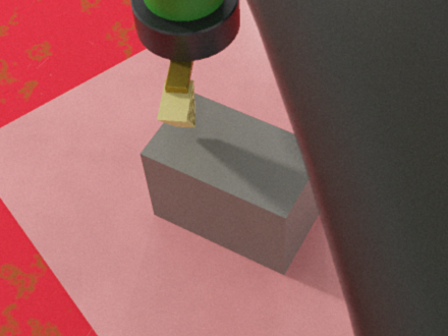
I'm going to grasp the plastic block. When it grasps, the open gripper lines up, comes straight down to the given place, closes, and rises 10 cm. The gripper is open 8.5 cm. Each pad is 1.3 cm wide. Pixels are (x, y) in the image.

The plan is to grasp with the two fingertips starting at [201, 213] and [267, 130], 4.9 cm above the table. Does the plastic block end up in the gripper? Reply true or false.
true
